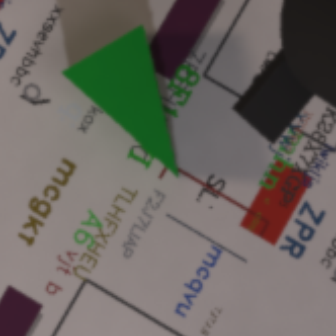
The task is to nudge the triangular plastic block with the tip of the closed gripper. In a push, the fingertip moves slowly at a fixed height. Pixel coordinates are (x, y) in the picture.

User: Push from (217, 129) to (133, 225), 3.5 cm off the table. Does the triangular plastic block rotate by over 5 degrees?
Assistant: Yes
